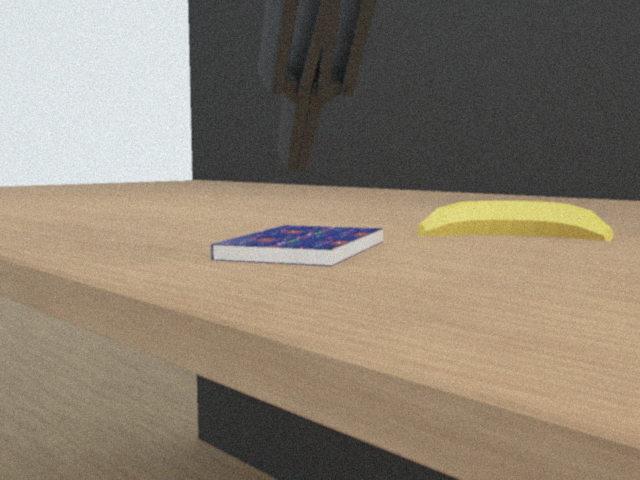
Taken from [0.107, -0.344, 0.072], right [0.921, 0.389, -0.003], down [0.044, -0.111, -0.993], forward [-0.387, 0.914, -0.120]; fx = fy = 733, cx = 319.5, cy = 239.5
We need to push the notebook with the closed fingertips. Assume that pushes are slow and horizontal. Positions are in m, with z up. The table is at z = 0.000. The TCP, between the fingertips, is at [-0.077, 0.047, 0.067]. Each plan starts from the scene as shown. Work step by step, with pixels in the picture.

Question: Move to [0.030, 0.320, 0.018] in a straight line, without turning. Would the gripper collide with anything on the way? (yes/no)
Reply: Path of the gripper's tip: [291, 160] to [534, 213]
Height above the table: 0.067 m to 0.018 m
After 0.266 m, a finger hits the banana at [516, 202].
Answer: yes

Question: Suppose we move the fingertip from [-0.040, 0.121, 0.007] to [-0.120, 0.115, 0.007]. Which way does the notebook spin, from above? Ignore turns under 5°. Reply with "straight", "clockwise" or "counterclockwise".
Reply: Center of mass: [304, 242]
Path: [389, 249] to [276, 245]
Looking along the push, its line passes 0.030 m left of the center of mass.
Pushing on the left turns it clockwise.
Answer: clockwise

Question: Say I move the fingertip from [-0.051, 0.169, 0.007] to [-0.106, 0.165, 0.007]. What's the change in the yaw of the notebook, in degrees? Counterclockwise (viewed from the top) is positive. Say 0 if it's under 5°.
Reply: Center of mass: [304, 242]
Path: [394, 241] to [322, 238]
Looking along the push, its line passes 0.019 m right of the center of mass.
Pushing on the right turns it counterclockwise.
Answer: 22

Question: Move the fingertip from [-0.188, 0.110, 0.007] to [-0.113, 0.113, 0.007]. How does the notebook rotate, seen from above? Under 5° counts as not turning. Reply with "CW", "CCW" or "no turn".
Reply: Center of mass: [304, 242]
Path: [191, 241] to [284, 246]
Looking along the push, its line passes 0.032 m right of the center of mass.
Pushing on the right turns it counterclockwise.
Answer: CCW
